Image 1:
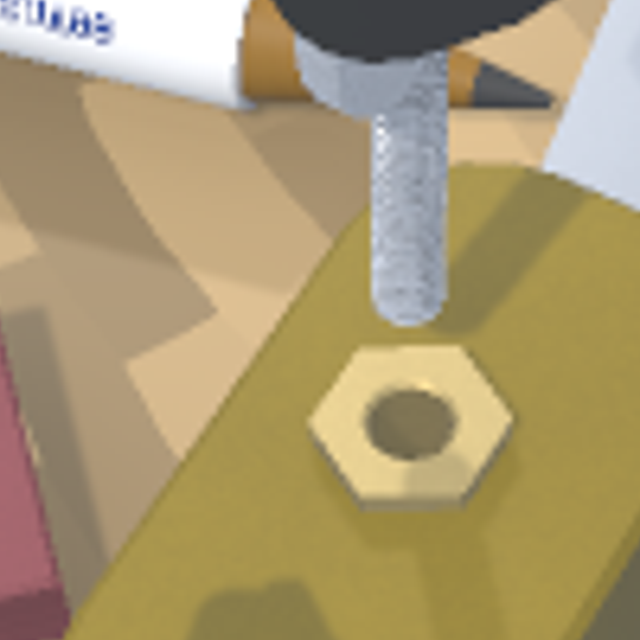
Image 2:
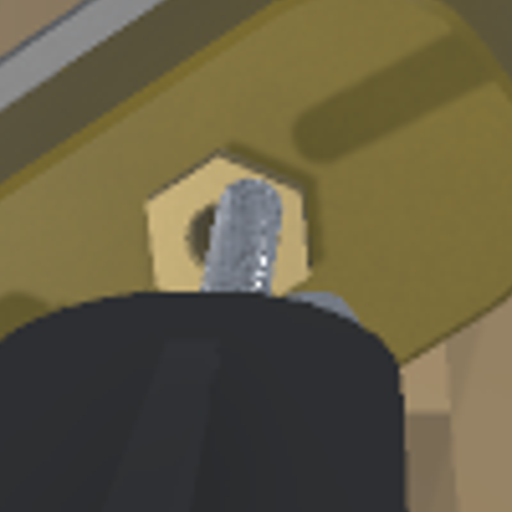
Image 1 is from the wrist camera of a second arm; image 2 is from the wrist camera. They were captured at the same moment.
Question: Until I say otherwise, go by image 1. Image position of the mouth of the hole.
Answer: (410, 420)
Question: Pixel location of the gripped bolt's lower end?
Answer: (407, 298)
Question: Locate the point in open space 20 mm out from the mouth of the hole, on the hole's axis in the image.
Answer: (402, 243)
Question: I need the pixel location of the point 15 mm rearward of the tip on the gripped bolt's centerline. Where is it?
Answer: (409, 157)
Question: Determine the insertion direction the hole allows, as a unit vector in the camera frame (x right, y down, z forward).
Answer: [-0.01, 0.44, 0.90]
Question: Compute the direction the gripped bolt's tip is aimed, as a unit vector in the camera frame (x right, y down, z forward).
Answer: [-0.04, 0.45, 0.89]
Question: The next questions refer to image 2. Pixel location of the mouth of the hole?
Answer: (227, 240)
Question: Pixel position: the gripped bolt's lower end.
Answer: (250, 206)
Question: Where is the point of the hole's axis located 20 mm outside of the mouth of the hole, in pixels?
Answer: (196, 348)
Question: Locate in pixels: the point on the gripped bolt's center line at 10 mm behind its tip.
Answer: (241, 258)
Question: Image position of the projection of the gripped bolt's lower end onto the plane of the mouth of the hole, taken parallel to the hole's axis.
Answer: (258, 178)
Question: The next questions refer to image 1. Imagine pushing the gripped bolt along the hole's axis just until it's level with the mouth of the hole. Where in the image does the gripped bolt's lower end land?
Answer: (410, 349)
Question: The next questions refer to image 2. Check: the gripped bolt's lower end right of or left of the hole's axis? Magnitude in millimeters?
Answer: 1 mm right
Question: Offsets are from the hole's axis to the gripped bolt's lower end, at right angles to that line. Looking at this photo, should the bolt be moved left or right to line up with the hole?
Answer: It should be moved left.
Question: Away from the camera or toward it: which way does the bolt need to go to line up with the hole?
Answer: away
